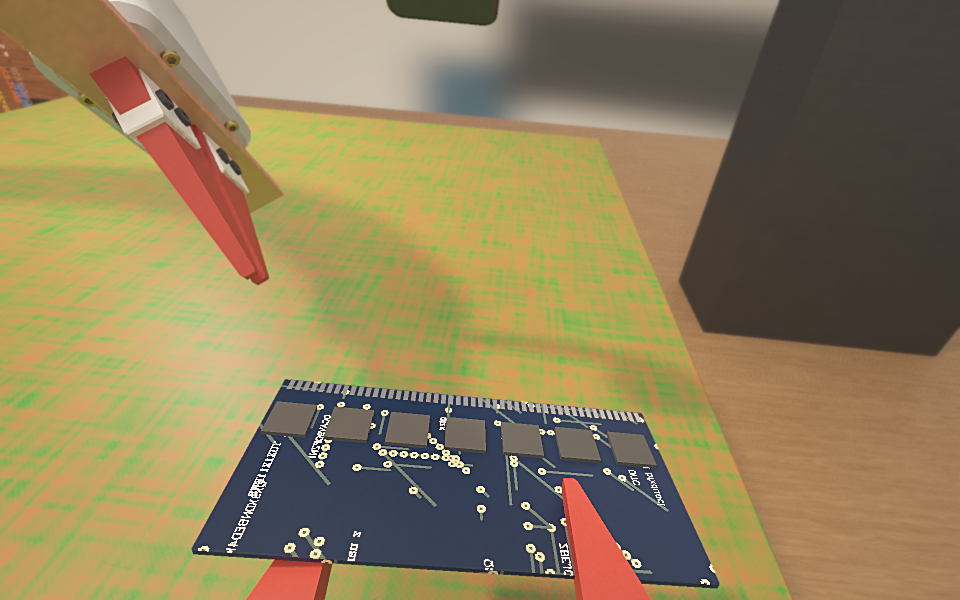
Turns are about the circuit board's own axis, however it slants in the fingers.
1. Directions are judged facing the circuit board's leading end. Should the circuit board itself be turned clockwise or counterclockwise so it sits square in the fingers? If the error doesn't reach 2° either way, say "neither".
Clockwise
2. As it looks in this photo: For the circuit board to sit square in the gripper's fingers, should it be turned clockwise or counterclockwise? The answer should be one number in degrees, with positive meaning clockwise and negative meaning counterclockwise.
-8
